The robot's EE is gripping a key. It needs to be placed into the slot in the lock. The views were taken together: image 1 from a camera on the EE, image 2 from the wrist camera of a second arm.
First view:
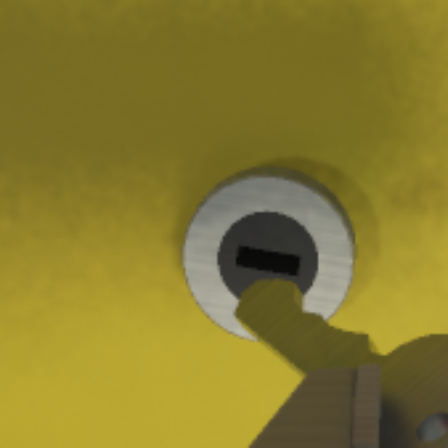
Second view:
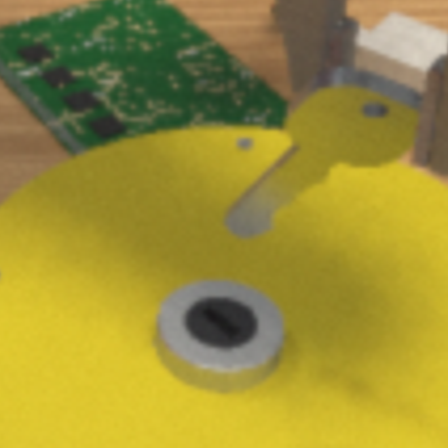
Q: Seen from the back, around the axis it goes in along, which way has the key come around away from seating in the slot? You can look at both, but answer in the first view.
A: Counterclockwise
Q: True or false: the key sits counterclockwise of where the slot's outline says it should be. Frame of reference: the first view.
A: True.
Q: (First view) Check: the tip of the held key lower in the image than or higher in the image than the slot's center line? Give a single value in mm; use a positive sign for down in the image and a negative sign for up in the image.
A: -1.4
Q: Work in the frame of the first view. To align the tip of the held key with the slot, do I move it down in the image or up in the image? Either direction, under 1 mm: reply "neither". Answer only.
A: Down
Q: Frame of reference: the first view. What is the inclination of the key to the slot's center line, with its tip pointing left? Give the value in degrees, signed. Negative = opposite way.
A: 28.5
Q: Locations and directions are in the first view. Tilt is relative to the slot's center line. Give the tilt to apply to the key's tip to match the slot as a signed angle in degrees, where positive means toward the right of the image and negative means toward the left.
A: +28.5°
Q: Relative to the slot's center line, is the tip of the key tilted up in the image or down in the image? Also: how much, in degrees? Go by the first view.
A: Up, 4.8°
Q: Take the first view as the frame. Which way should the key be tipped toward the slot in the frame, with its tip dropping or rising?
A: dropping
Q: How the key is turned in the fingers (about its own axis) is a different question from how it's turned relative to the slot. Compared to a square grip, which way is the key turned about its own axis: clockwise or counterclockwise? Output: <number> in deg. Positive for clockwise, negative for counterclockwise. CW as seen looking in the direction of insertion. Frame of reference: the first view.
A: -29.8
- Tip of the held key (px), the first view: (254, 293)
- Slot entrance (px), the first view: (268, 260)
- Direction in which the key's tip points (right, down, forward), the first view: [-0.47, -0.36, 0.80]
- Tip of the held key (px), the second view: (238, 230)
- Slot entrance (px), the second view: (221, 322)
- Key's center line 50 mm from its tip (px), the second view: (385, 92)
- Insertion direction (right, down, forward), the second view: [-0.01, 0.73, 0.68]
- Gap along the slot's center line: 22.9 mm
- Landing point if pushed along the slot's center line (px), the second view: (226, 319)
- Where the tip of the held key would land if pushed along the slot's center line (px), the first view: (269, 251)
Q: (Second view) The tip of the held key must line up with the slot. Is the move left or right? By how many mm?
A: Left, 0.9 mm
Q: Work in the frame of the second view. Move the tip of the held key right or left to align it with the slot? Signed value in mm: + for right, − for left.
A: -0.9
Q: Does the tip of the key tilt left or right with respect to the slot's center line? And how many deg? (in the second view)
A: Left, 21.5°
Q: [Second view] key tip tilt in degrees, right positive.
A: -21.5
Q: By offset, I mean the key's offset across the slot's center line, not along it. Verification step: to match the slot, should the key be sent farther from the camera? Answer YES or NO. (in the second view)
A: NO
